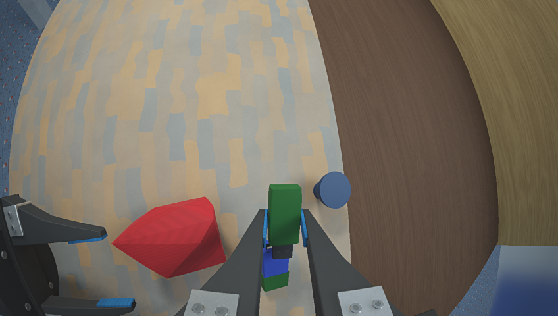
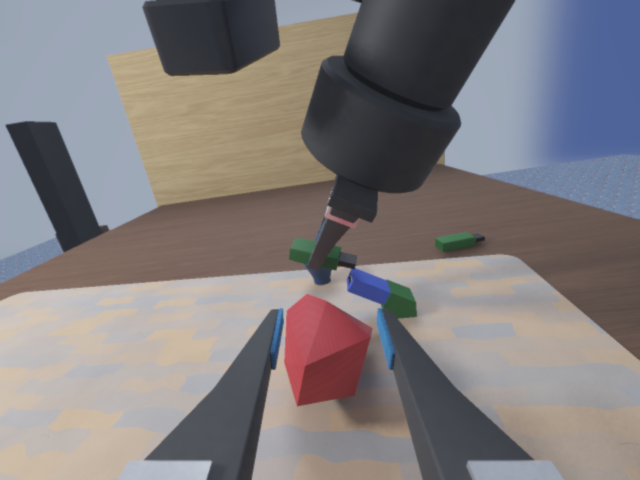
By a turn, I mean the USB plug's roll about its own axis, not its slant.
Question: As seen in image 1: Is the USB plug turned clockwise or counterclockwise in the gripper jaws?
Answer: counterclockwise
